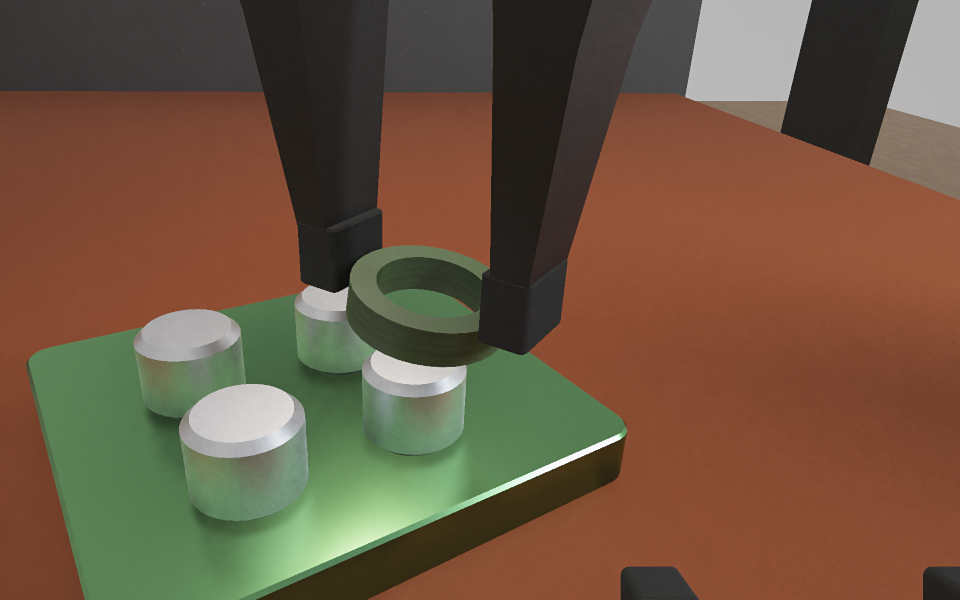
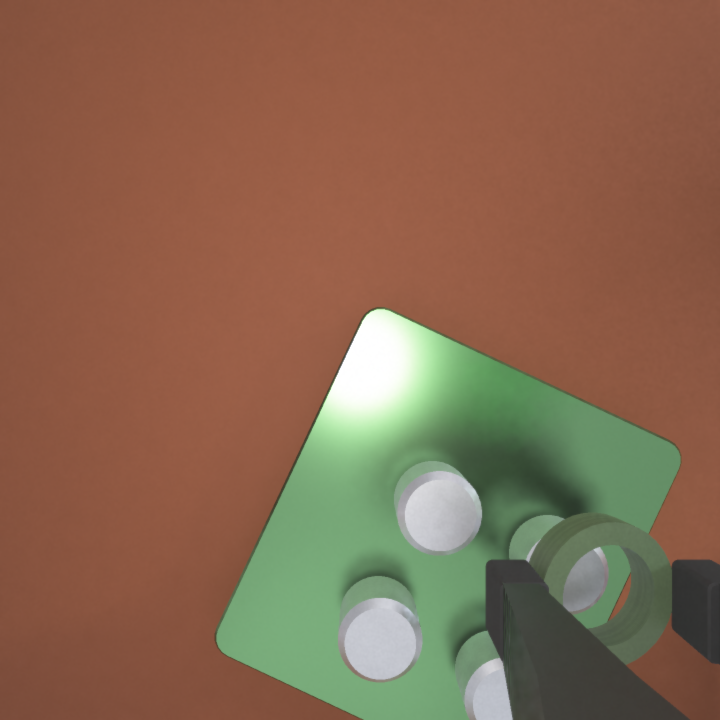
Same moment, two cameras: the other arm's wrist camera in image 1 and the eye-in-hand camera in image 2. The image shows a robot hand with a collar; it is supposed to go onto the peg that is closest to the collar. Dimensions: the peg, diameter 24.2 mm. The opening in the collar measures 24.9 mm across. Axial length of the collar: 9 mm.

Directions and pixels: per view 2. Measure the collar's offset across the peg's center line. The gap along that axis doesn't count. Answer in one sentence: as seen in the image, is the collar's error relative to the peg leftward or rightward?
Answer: Its error is rightward.

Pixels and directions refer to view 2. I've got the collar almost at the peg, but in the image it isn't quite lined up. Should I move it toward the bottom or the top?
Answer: bottom

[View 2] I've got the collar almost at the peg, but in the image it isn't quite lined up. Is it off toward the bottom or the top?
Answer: top

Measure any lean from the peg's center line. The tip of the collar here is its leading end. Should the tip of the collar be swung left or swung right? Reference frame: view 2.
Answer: It should be swung right.

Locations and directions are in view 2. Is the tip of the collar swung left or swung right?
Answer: It's swung left.

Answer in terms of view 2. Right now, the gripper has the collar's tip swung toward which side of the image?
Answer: Left
